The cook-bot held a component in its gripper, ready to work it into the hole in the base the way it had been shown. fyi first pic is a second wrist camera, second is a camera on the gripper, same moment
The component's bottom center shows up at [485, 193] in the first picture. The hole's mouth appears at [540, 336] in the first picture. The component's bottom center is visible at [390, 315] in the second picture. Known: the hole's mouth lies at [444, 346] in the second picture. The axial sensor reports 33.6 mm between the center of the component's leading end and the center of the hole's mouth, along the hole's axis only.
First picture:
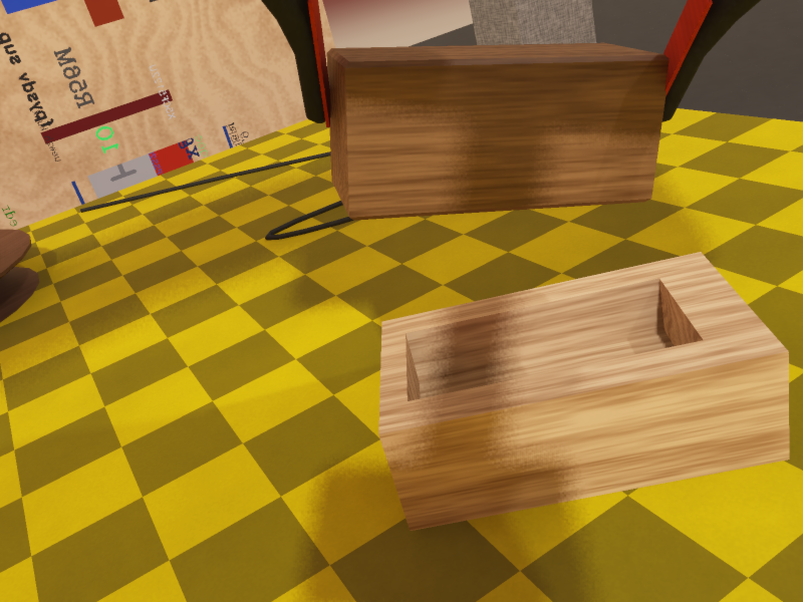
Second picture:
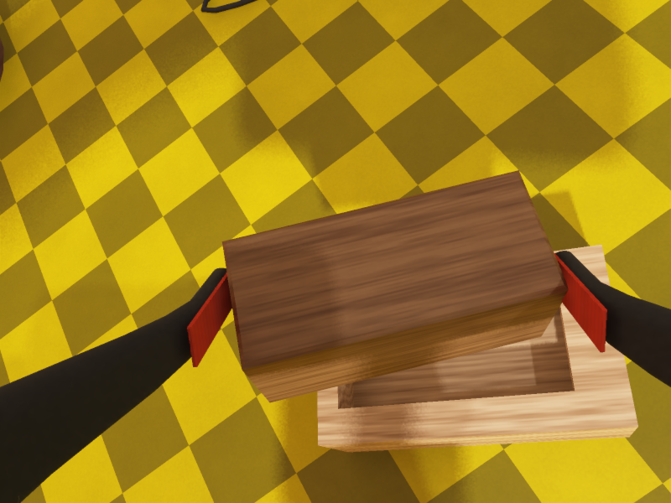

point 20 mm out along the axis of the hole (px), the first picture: [524, 250]
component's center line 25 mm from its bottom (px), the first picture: [491, 54]
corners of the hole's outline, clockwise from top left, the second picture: [335, 309], [556, 281], [574, 390], [338, 408]
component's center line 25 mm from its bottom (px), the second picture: [387, 264]
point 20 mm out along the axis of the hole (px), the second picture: [428, 327]
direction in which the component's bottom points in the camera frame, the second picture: [0.10, 0.44, 0.89]
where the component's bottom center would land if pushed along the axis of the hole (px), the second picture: [424, 349]
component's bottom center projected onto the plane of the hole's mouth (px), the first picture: [515, 342]

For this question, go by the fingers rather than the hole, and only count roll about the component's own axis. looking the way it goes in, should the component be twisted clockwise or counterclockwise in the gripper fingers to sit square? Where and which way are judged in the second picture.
clockwise

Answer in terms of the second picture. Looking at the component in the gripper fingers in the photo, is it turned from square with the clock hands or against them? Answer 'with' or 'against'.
against

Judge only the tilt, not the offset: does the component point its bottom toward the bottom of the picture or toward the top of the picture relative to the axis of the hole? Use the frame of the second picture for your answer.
down

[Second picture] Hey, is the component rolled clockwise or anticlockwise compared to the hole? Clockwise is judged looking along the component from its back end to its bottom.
anticlockwise

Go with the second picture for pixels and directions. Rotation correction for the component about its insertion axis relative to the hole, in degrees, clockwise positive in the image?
+12
